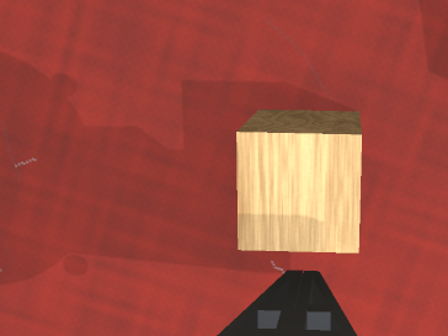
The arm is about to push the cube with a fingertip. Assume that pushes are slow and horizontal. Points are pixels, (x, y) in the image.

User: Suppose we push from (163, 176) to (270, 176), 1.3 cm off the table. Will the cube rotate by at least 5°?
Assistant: No.
